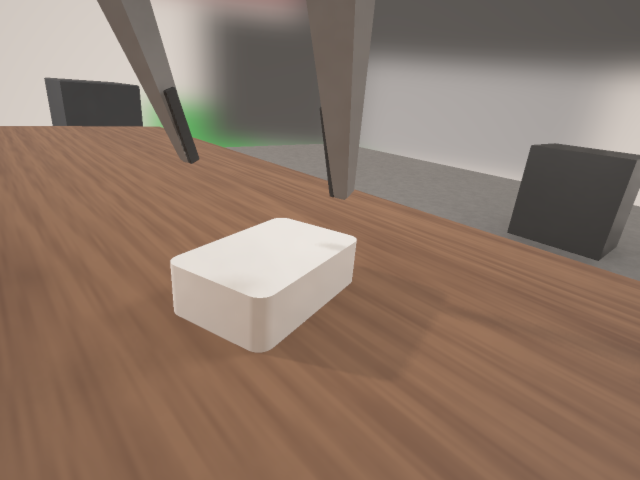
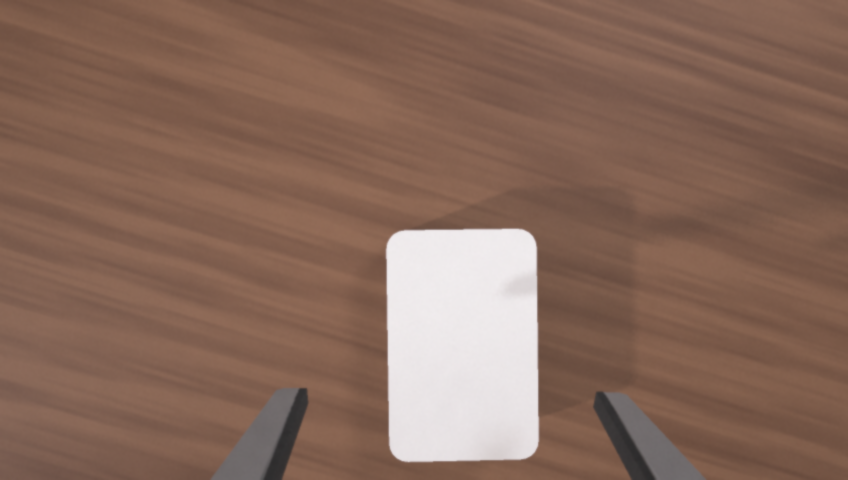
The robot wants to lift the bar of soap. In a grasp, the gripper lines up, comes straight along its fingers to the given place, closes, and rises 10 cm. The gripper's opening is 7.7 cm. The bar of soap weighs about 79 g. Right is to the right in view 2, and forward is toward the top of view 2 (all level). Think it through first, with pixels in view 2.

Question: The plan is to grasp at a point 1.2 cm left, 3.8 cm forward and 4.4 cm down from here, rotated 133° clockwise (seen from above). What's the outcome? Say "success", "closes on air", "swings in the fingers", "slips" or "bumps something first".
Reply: Open fingertips: [338, 324] and [483, 175]
Their height above the table: 1.3 cm
Way in: clear.
The fingers overlap it by 1.2 cm from their tips.
They meet a corner or a slope.
That's too steep for friction to hold.
Answer: slips
